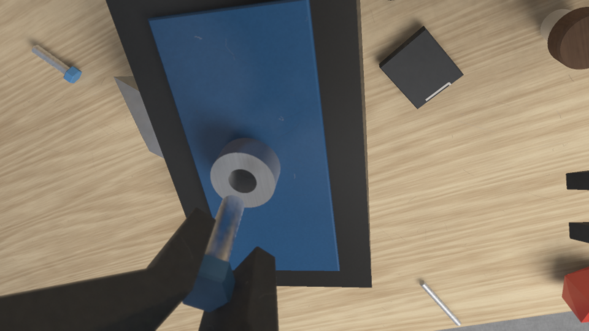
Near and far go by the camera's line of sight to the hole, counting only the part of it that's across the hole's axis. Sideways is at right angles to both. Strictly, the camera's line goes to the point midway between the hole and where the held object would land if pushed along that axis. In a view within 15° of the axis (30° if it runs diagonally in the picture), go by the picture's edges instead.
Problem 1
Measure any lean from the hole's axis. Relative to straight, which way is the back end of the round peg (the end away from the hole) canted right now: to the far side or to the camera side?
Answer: Camera side
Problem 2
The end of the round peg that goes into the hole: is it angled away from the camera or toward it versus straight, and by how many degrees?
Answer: Away from the camera, 5°
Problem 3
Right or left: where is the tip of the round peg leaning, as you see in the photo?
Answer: left
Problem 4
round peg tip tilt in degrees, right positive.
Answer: -3
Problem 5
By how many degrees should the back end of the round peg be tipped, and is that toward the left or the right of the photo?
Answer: 3°, toward the left.
